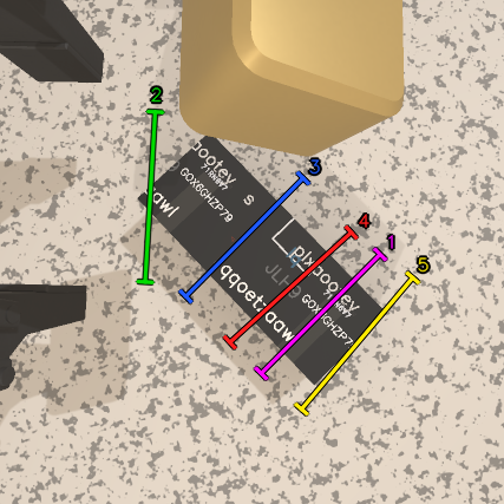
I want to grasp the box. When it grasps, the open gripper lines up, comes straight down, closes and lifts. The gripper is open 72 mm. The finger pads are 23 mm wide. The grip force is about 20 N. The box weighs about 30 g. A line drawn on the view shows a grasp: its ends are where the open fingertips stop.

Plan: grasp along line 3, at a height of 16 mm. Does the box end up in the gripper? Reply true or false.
true
